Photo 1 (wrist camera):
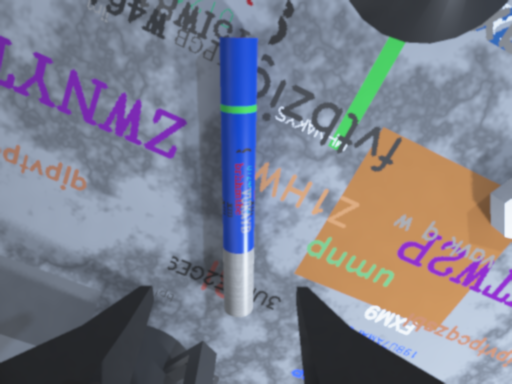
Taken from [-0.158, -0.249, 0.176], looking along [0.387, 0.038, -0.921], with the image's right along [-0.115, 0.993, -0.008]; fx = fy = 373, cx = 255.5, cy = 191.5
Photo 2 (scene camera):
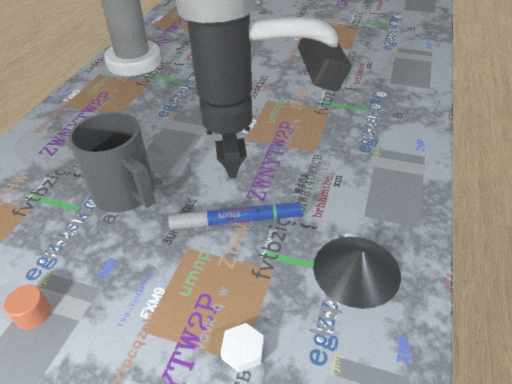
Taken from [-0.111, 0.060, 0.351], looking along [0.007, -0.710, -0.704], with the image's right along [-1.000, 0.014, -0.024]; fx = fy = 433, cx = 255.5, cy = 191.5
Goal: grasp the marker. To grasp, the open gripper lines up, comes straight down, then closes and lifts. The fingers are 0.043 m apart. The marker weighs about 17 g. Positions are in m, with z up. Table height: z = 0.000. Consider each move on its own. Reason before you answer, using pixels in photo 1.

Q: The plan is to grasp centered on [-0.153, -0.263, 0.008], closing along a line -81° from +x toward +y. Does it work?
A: Open fingertips: [173, 46] and [276, 41]
Their height above the table: 0.008 m
Way in: clear.
The fingers overlap it by 0.008 m from their tips.
Width at the pads: 0.015 m
Once gripped, the pads press on it about 5° from head-on.
Weight: about 17 g
Center of mass: [238, 193], 0.069 m horizontally from the middle of where it's gripped
The pads can hold that.
Answer: Yes.

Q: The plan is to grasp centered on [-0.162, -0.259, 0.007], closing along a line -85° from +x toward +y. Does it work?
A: Open fingertips: [184, 18] and [288, 22]
Their height above the table: 0.007 m
Way in: clear.
Between the pads: nothing. They close 0.004 m to the side of it.
Answer: No.
